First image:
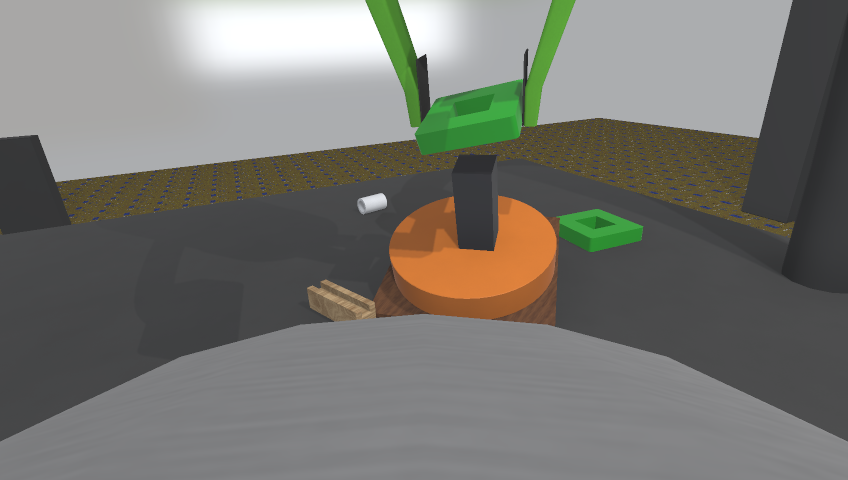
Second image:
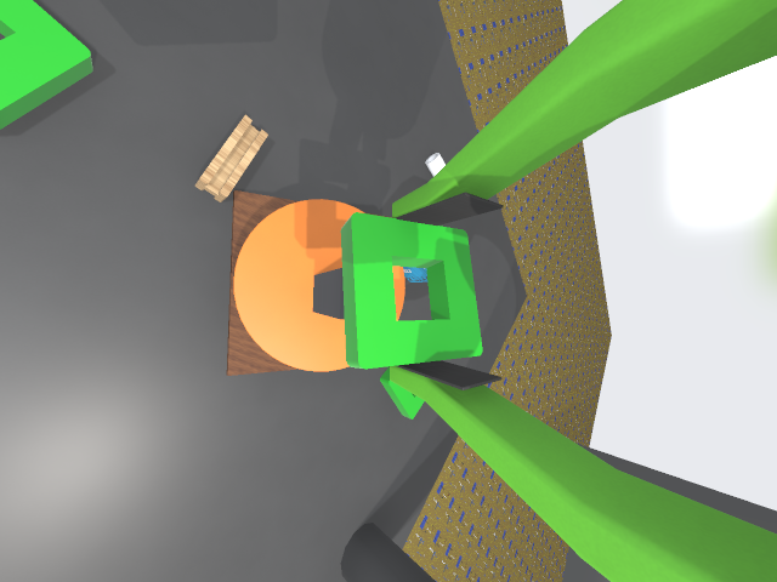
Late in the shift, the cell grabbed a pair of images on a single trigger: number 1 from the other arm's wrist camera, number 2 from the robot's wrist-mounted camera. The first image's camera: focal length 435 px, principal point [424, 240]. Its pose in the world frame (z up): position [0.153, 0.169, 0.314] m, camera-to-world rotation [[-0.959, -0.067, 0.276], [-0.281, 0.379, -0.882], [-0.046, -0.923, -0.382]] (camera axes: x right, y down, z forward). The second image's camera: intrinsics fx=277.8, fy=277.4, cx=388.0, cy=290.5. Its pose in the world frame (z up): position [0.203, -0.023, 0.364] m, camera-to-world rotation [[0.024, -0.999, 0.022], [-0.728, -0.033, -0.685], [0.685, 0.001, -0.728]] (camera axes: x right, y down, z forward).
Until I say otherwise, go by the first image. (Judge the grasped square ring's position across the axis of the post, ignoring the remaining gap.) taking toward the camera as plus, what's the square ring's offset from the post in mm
-12.2 mm

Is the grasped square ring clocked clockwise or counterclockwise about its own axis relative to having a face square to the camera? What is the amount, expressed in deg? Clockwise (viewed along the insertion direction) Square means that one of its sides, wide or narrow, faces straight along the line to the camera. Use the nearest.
Clockwise, 14.7°

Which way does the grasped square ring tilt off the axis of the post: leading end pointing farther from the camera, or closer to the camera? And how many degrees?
Closer, 2.4°

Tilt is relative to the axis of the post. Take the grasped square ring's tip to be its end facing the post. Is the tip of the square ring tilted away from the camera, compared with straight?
No

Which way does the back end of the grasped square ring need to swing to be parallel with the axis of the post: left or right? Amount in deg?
Right, 10.6°

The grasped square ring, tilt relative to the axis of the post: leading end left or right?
Right
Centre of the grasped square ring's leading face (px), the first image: [475, 126]
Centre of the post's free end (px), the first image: [474, 164]
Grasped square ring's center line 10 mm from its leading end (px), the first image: [472, 111]
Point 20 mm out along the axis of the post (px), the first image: [473, 135]
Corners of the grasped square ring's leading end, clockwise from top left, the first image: [441, 116], [527, 98], [519, 138], [420, 155]
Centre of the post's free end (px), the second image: [364, 294]
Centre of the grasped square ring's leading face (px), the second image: [405, 294]
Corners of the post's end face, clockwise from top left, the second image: [341, 267], [387, 271], [386, 318], [339, 319]
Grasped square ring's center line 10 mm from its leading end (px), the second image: [417, 290]
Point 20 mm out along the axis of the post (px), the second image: [381, 294]
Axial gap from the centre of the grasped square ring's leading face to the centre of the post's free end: 21.1 mm
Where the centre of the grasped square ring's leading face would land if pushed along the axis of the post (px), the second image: [385, 294]
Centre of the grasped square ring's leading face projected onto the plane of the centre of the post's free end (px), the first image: [477, 155]

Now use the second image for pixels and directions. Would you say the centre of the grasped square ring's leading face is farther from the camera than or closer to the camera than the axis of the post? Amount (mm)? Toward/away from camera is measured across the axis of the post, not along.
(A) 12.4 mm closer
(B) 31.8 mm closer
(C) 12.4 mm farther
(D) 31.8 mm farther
C

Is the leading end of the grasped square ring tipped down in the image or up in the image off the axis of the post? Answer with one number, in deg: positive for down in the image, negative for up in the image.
+10.9

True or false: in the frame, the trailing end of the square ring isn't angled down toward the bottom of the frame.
True
